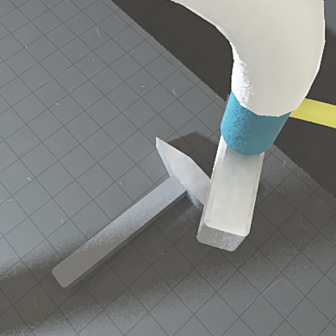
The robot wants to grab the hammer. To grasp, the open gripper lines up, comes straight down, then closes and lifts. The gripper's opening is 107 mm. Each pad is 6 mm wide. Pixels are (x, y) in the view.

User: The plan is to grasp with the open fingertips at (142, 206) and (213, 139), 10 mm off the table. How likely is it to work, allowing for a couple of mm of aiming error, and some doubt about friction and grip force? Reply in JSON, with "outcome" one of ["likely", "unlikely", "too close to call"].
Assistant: {"outcome": "unlikely"}
